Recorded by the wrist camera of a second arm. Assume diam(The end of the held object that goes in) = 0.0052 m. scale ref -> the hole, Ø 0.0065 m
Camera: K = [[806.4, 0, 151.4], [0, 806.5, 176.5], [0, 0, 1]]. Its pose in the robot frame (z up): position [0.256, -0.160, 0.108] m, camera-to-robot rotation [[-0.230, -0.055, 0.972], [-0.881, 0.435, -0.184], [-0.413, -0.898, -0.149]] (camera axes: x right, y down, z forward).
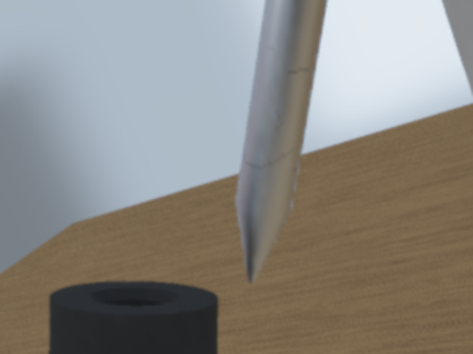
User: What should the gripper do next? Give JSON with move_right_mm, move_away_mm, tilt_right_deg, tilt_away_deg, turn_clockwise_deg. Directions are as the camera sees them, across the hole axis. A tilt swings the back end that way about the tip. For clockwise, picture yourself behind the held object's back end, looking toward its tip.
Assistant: {"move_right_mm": -11.0, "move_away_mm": -3.2, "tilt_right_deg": -6, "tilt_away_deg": 16, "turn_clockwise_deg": 0}

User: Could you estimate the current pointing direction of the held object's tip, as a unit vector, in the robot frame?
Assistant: [0.29, 0.44, -0.85]

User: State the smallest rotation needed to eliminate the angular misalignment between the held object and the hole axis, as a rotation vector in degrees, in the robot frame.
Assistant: [-1, 15, 7]

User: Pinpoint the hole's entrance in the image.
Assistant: [134, 296]

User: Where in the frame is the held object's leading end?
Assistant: [251, 281]

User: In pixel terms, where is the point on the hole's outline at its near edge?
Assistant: [131, 303]

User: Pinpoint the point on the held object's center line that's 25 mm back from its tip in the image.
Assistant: [293, 19]

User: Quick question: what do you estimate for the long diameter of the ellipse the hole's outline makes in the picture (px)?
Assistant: 70 px

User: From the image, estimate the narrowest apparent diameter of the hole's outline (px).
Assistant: 14 px

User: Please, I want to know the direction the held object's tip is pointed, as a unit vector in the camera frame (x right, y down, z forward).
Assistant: [-0.10, 0.94, 0.33]

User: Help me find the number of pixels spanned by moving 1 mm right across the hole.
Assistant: 10.8

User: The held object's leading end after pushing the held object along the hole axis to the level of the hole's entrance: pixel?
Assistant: [251, 292]
